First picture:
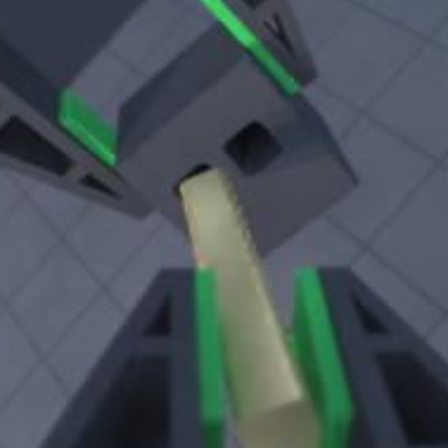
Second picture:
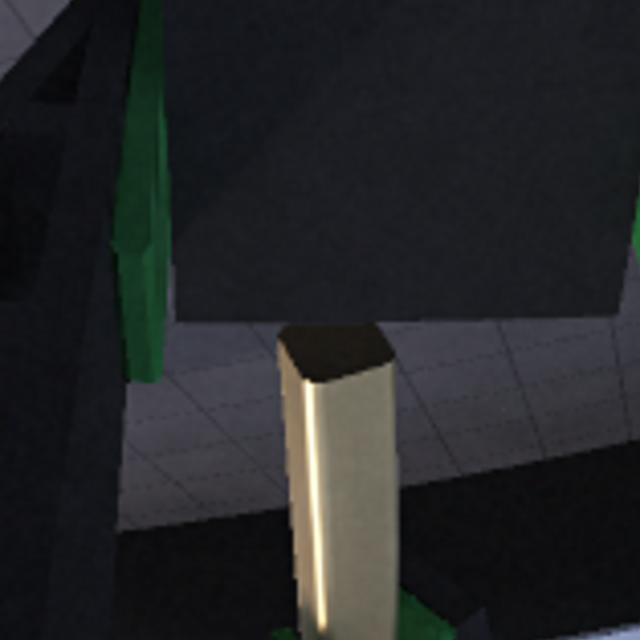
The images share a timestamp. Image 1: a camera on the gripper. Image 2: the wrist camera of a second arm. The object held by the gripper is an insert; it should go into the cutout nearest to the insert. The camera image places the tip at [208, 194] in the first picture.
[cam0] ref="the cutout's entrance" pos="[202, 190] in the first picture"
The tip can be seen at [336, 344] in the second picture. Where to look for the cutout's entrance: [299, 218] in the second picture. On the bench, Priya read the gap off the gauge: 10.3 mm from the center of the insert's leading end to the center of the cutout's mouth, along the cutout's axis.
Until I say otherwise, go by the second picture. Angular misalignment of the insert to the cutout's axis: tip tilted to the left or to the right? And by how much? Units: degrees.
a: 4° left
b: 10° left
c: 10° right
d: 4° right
a

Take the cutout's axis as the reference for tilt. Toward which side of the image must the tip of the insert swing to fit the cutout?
Right

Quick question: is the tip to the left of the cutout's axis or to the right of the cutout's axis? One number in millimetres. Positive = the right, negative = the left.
3

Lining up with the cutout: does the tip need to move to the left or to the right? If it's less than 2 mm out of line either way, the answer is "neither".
left

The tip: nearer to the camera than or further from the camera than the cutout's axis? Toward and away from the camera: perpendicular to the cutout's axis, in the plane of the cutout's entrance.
nearer

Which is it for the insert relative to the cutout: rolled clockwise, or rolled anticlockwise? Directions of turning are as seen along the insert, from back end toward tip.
clockwise

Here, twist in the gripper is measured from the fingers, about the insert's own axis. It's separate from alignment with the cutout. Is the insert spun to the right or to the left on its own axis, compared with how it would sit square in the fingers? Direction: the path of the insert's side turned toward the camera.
left

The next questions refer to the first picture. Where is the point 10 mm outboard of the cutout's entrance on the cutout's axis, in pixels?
[205, 216]

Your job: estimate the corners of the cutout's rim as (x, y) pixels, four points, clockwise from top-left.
[168, 189], [204, 159], [234, 191], [199, 219]

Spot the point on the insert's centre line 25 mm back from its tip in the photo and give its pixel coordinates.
[231, 267]

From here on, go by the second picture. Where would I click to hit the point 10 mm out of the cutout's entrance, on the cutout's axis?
[297, 319]

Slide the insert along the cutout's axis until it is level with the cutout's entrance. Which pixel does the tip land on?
[340, 239]

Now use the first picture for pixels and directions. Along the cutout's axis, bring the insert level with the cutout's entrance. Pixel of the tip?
[204, 169]
